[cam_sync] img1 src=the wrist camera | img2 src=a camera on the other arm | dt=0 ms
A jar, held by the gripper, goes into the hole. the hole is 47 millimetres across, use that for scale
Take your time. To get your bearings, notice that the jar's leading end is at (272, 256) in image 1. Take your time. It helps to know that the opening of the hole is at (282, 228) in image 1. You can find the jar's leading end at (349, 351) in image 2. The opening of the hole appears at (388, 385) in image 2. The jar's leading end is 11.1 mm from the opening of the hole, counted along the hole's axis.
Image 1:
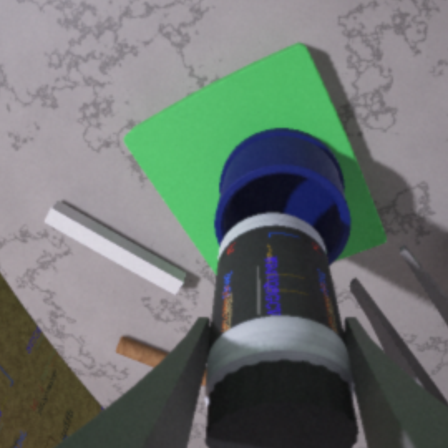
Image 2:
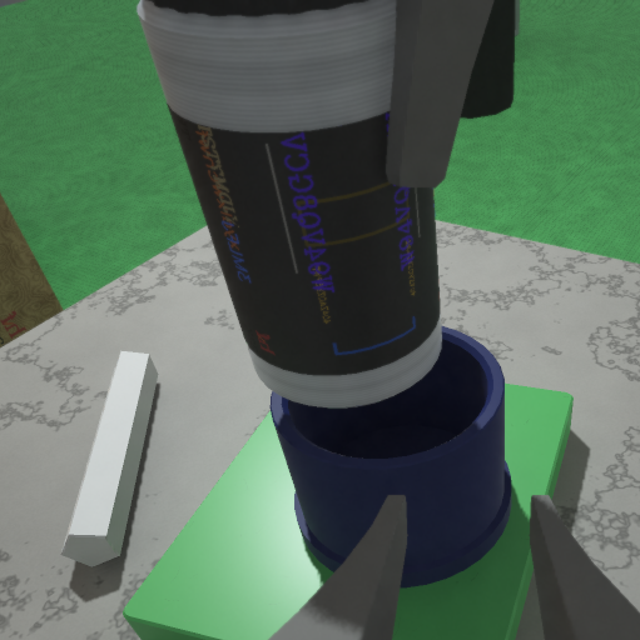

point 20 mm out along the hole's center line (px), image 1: (283, 257)
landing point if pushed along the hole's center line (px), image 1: (272, 241)
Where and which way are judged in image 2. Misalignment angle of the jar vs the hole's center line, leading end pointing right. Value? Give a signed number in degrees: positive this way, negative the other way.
-0.4
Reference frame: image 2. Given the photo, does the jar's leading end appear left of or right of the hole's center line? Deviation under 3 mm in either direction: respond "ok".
left
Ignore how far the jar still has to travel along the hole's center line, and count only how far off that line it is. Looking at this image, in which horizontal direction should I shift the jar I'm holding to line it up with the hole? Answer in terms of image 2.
To the right.
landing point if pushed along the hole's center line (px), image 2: (357, 390)
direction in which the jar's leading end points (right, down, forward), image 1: [-0.04, -0.68, 0.73]
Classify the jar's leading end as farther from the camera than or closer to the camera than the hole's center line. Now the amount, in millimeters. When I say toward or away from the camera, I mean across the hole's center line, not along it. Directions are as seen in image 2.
closer, 0.3 mm
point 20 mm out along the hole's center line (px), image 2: (376, 310)
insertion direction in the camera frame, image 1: [0.00, -0.66, 0.75]
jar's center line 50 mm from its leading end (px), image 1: (277, 356)
